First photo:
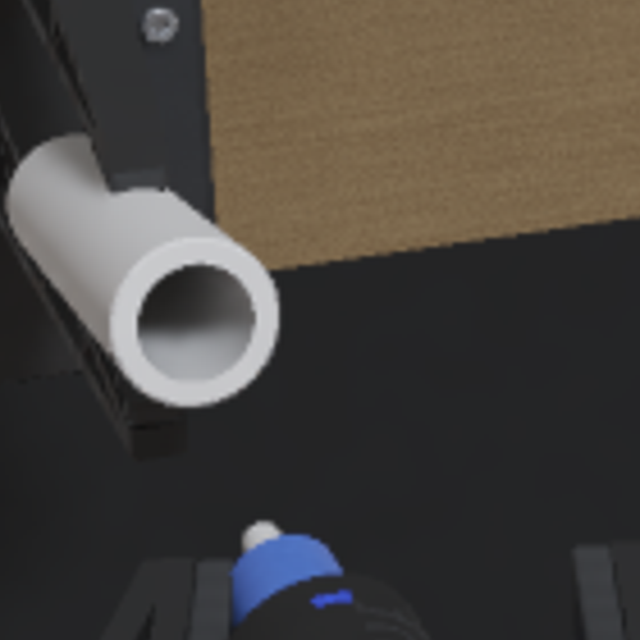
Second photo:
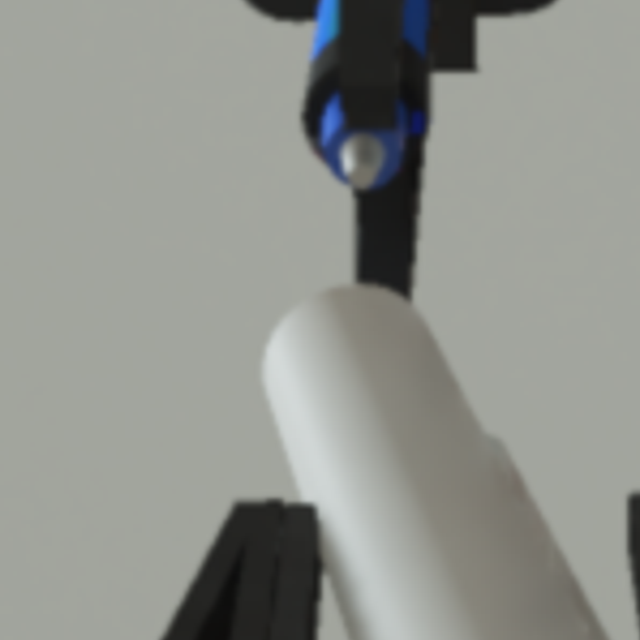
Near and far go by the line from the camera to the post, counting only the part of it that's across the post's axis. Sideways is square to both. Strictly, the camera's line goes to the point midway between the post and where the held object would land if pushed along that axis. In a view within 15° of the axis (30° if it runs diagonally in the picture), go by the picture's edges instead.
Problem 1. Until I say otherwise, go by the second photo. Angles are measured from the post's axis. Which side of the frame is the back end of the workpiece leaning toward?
Right
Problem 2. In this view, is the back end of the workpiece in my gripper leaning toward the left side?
No
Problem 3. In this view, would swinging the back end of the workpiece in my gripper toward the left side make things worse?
No
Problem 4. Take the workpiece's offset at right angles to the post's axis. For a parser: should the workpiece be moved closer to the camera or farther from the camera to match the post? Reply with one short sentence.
It should be moved closer to the camera.
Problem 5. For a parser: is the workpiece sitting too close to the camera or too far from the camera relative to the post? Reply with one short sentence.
It is too far from the camera.
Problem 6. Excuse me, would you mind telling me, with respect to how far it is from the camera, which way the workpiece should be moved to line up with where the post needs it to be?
Nearer the camera
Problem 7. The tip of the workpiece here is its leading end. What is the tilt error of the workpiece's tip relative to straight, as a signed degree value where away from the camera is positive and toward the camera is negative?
+3°
